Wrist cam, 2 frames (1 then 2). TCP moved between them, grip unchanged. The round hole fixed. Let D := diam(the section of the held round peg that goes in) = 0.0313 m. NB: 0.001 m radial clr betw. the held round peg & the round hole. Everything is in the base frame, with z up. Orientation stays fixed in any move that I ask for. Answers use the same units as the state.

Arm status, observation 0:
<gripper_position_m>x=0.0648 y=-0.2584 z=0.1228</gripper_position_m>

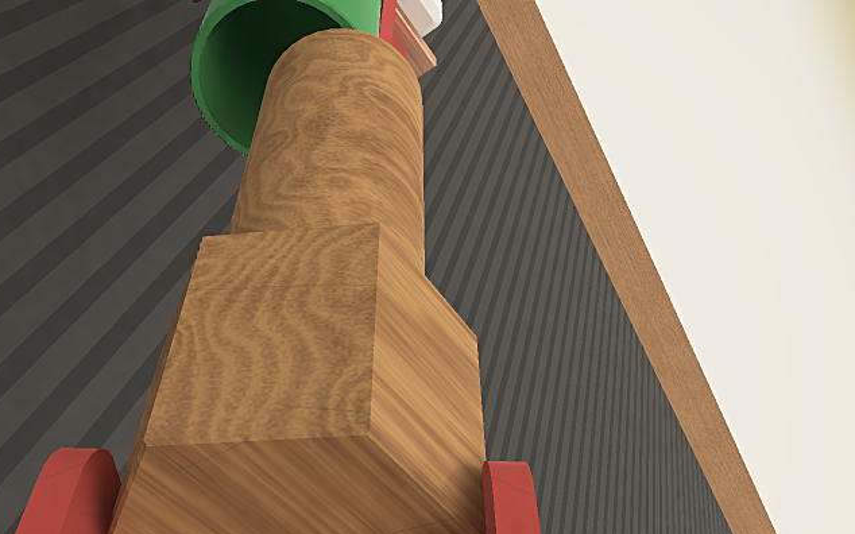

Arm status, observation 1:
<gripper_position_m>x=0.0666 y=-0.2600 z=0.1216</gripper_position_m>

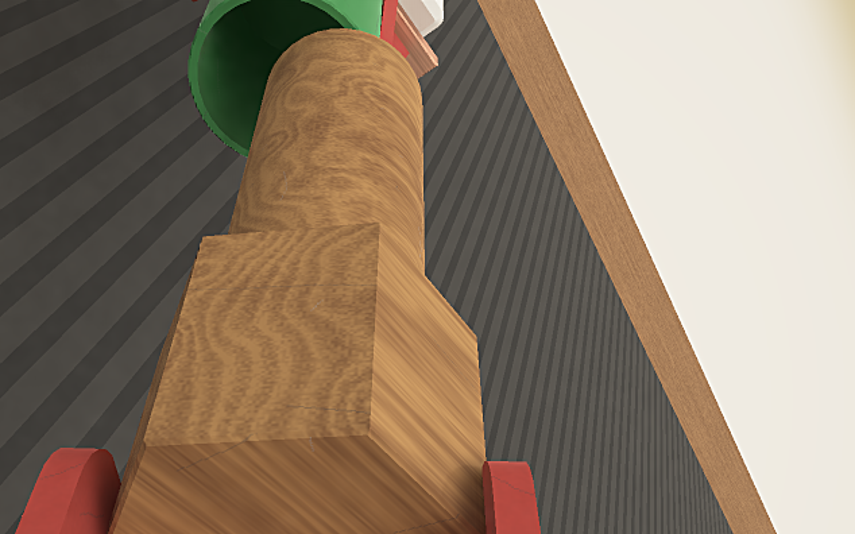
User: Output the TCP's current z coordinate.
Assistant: 0.1216
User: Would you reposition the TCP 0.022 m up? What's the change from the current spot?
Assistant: x=0.0000 y=0.0000 z=0.0220
